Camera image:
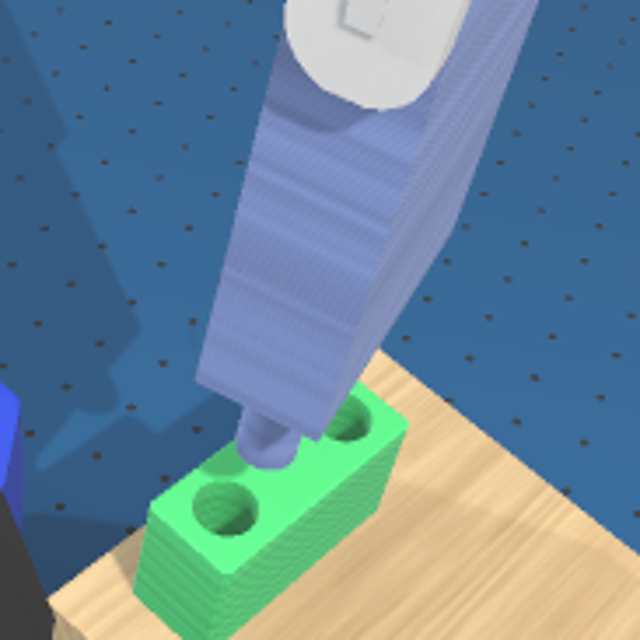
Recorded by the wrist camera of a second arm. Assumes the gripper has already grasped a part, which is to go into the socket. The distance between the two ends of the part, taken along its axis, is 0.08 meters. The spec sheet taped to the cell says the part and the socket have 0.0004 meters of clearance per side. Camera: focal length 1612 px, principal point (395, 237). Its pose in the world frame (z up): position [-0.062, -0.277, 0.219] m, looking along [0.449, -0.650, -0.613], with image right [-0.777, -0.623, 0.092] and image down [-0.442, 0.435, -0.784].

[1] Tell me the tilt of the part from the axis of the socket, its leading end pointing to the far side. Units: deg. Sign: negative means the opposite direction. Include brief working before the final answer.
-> If it were straight, the part would be seen about 41° from end-on
It's seen about 43° from end-on
Its rear end leans 43 - 41 = 2° to the far side, so its leading end points to the near side
Final answer: -2
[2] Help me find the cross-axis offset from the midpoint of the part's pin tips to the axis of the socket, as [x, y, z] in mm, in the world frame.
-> [-1.5, 2.1, -0.3]
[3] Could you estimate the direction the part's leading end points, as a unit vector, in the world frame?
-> [0.17, 0.03, -0.98]
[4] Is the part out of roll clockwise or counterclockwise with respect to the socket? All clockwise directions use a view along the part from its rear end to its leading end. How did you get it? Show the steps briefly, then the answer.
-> Across its leading end, its midline runs from (278, 377) to (330, 403)
Matched to the socket, that would run from (283, 373) to (325, 408)
So it's rolled about 16° counterclockwise
Final answer: Counterclockwise
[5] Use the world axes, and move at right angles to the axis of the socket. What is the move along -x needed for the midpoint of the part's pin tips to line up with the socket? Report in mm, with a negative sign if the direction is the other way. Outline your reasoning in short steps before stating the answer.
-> Move right ≈ 0.3 mm, along [-0.86, -0.49, -0.15]
Move to the far side ≈ -2.6 mm, along [0.48, -0.87, 0.08]
x: 0.3 × -0.86 + -2.6 × 0.48 = -1.5 mm
Final answer: 1.5
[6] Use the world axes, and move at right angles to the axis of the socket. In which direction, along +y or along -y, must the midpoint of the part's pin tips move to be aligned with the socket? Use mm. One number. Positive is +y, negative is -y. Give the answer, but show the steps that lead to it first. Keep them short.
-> Move right ≈ 0.3 mm, along [-0.86, -0.49, -0.15]
Move to the far side ≈ -2.6 mm, along [0.48, -0.87, 0.08]
y: 0.3 × -0.49 + -2.6 × -0.87 = 2.1 mm
Final answer: 2.1
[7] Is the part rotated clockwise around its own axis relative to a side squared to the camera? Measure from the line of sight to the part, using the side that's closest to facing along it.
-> Yes
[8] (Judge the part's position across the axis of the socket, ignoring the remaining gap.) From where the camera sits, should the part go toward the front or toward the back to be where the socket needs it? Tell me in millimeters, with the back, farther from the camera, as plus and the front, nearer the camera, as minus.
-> -2.6 mm
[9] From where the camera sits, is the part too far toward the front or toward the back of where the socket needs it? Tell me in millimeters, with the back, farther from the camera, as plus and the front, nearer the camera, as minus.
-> +2.6 mm
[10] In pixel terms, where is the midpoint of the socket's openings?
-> (286, 460)
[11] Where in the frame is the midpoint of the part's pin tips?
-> (304, 390)
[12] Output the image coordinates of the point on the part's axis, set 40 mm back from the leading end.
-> (381, 149)
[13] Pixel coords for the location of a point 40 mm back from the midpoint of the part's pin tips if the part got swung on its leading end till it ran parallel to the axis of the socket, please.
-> (373, 154)
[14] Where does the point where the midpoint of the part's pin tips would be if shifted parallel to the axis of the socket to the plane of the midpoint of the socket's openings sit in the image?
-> (288, 444)
